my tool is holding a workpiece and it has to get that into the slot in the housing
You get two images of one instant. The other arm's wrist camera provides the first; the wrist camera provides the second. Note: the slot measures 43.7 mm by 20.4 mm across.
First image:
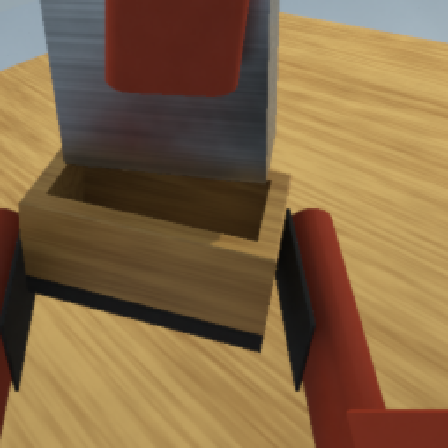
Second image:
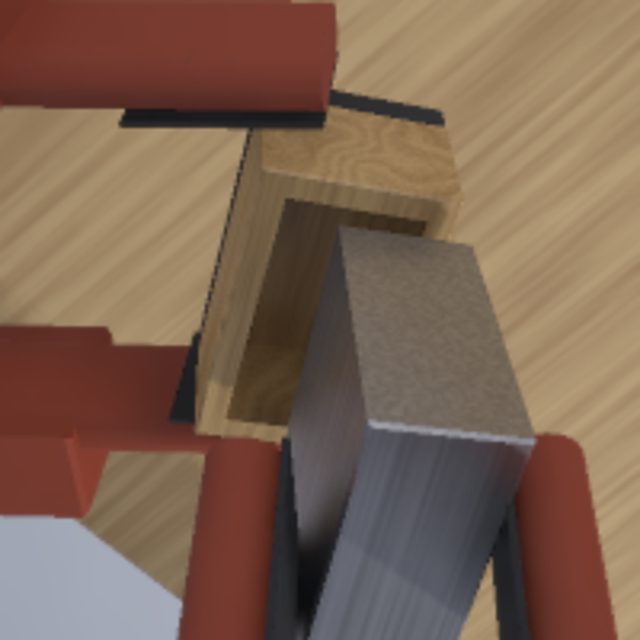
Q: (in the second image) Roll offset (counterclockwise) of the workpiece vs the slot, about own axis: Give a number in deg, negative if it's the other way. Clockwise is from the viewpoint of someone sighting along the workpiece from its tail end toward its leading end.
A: +1

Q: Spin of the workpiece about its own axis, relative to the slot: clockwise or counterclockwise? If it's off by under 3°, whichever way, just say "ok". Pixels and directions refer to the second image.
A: ok

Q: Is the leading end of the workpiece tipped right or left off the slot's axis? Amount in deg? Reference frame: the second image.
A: Left, 1°

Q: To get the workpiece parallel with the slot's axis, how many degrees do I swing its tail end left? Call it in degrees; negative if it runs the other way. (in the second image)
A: +1

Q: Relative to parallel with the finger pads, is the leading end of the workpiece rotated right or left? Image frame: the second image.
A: Left

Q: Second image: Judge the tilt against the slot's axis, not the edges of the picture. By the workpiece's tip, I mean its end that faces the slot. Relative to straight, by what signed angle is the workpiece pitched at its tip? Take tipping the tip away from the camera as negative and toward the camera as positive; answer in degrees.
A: -6°

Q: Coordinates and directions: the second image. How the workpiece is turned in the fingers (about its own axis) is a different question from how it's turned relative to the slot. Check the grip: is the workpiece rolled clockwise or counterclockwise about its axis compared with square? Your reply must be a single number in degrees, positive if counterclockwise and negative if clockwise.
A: -14

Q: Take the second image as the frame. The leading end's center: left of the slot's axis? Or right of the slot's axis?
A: Right

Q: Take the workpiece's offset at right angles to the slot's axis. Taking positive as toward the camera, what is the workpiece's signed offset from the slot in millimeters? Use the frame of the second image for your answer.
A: -2.4 mm

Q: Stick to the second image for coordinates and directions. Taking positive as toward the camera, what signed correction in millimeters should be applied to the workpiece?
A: +2.4 mm
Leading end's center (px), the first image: (172, 149)
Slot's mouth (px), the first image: (161, 187)
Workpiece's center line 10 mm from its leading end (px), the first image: (169, 109)
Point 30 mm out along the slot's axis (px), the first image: (168, 59)
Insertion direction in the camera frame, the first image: [-0.04, 0.88, 0.48]
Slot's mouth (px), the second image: (320, 326)
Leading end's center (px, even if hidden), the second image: (371, 355)
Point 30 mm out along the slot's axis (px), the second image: (331, 482)
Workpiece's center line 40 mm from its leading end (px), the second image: (405, 561)
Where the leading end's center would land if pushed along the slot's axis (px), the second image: (368, 333)
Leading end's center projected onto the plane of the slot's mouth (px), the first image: (171, 167)

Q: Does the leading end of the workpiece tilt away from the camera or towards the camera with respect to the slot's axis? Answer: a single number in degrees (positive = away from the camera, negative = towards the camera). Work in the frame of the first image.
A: -1
